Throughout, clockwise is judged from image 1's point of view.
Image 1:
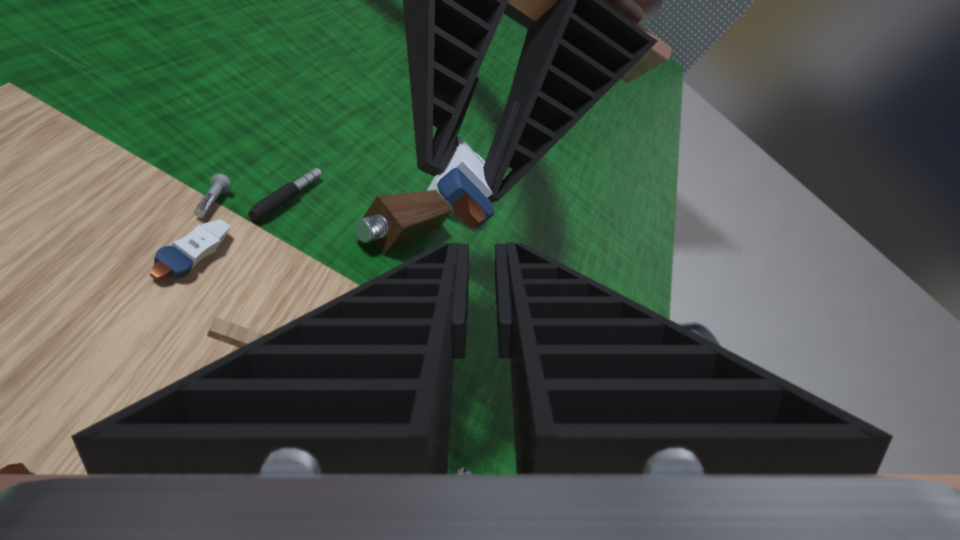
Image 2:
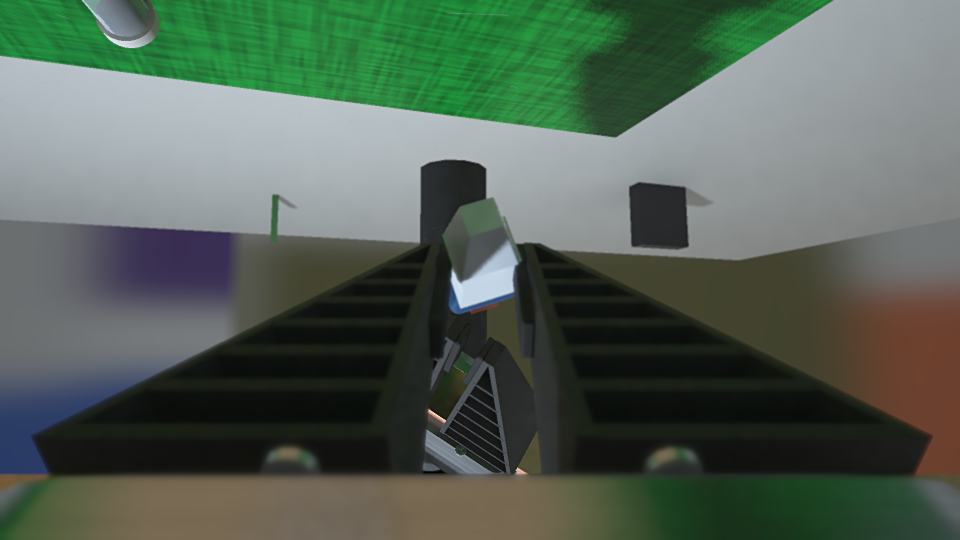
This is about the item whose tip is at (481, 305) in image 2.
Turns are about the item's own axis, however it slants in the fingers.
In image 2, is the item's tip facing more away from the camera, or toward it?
Away
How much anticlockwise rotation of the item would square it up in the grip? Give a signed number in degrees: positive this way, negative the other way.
18
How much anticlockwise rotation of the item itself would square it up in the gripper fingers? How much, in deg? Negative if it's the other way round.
18
